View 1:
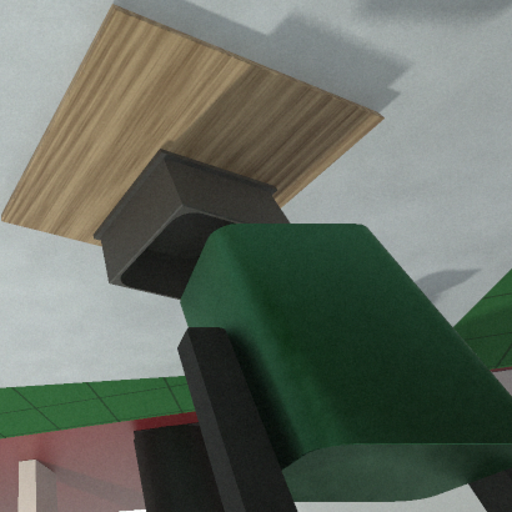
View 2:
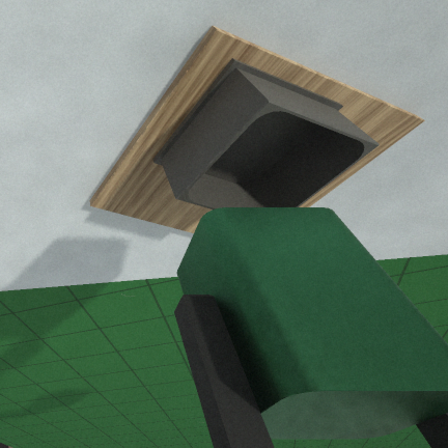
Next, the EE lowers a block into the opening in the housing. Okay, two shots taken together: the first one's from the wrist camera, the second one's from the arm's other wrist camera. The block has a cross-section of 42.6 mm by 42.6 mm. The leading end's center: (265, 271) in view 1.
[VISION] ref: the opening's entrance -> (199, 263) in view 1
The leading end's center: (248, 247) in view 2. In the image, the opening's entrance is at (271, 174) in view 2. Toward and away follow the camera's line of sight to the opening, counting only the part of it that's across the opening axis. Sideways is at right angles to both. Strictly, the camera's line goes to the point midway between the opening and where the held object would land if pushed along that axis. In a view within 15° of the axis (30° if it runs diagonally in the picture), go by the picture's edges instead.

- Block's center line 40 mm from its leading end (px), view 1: (355, 436)
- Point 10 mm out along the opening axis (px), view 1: (209, 289)
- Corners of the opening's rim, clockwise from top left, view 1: (183, 208), (295, 240), (211, 305), (113, 283)
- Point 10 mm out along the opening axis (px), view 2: (287, 195)
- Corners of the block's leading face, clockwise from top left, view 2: (205, 207), (342, 207), (282, 278), (173, 278)
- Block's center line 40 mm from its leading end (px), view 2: (323, 384)
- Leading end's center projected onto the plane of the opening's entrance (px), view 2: (228, 210)
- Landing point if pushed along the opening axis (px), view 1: (242, 227)

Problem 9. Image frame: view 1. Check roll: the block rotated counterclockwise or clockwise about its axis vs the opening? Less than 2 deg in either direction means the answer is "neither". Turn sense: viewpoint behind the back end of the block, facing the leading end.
Counterclockwise

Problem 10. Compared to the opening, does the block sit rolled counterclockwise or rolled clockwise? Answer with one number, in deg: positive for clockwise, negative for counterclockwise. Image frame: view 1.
-21

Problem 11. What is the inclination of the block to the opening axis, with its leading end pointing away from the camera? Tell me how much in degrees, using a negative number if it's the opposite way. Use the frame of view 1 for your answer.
0

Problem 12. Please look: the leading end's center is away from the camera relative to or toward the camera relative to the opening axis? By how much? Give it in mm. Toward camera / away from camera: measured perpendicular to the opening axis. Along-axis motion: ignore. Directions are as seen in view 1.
Toward, 12.6 mm

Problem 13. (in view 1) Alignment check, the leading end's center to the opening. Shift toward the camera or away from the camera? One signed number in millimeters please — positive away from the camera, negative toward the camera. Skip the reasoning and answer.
12.6

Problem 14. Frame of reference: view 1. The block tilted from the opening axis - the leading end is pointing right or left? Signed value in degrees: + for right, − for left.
0

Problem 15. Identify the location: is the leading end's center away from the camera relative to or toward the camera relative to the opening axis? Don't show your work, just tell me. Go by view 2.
Away

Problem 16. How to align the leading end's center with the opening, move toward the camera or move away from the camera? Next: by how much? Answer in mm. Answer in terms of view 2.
Toward, 9.9 mm
